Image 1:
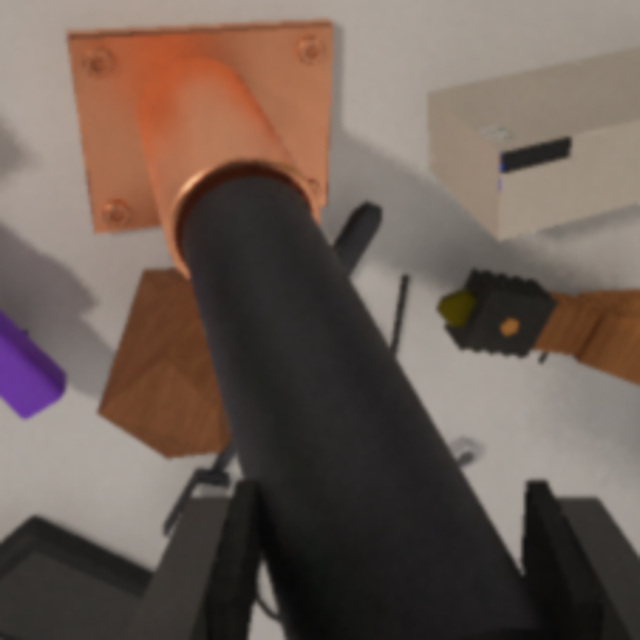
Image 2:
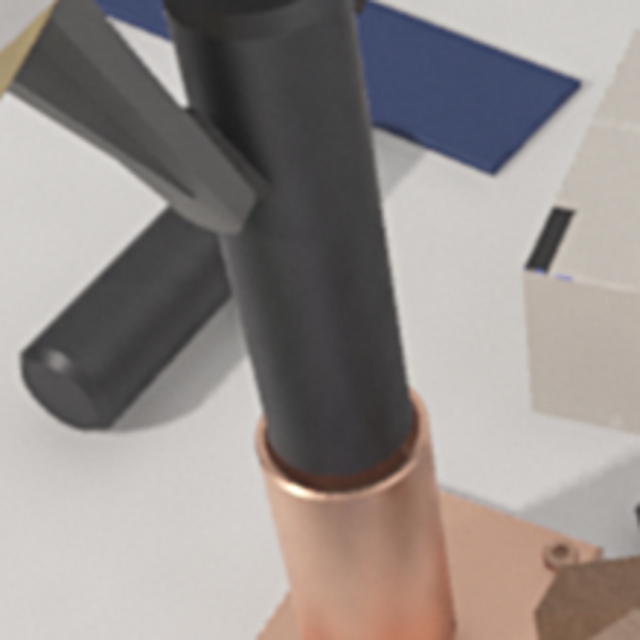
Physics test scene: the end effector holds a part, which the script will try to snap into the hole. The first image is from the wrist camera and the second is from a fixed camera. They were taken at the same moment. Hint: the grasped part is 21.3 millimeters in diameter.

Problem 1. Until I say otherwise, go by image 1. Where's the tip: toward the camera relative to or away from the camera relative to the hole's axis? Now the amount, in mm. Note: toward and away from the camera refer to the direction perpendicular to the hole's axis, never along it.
0.0 mm

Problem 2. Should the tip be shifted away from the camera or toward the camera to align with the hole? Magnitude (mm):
0.0 mm
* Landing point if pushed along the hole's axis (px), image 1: (245, 229)
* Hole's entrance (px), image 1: (245, 229)
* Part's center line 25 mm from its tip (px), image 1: (283, 319)
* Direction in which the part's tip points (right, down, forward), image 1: [-0.31, -0.47, 0.82]
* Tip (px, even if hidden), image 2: (342, 427)
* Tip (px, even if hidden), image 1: (246, 230)
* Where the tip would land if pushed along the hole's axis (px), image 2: (342, 428)
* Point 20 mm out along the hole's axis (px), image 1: (275, 298)
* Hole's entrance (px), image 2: (342, 428)
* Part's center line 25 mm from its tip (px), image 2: (318, 309)
